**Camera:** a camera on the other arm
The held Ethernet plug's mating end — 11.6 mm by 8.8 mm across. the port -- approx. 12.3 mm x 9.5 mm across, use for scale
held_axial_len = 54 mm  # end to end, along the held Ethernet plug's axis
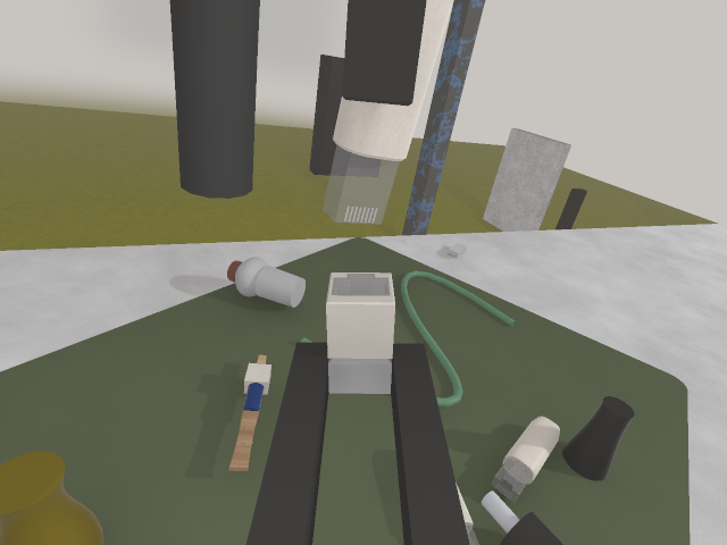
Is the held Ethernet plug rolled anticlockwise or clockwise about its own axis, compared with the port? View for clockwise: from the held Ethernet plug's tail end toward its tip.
anticlockwise
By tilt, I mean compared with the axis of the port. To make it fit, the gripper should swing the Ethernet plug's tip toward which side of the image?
Right
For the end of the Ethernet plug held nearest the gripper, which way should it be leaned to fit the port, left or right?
left
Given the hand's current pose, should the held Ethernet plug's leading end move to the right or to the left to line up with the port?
right
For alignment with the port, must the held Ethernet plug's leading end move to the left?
no
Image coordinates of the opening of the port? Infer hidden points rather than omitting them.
(360, 286)
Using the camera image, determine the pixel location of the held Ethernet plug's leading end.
(351, 217)
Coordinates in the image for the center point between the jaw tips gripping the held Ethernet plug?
(374, 95)
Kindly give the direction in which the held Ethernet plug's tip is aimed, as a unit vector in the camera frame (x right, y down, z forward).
[-0.25, 0.86, 0.45]
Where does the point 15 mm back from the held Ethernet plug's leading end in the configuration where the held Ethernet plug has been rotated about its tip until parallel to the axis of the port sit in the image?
(351, 148)
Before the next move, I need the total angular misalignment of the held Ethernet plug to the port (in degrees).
14
